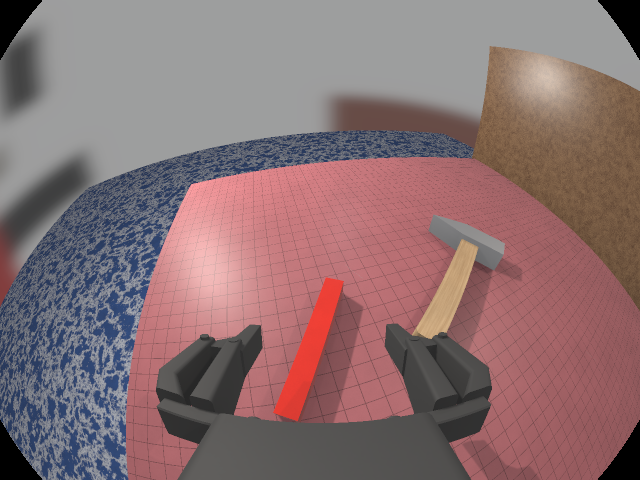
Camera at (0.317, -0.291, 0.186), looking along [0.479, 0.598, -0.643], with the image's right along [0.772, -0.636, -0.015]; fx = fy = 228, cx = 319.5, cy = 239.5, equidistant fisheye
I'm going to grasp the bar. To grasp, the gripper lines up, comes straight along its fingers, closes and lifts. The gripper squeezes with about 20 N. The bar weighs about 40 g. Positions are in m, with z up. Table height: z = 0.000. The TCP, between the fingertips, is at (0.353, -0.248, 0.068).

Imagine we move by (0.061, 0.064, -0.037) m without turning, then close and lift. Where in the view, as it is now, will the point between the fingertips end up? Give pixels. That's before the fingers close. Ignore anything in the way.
(329, 268)

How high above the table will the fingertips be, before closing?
0.031 m

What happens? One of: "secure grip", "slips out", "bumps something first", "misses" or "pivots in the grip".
misses
